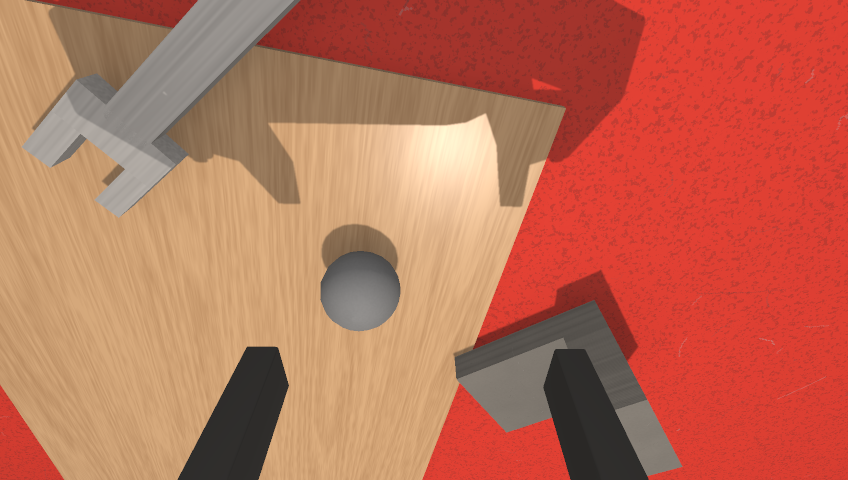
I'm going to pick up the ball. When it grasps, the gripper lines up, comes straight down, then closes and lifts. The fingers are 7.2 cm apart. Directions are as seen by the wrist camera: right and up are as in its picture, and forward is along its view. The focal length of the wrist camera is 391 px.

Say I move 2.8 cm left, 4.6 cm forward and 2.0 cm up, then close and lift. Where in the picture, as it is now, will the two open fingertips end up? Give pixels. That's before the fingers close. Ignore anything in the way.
(254, 278) and (439, 280)

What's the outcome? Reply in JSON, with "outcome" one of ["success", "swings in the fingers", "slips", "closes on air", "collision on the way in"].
{"outcome": "success"}
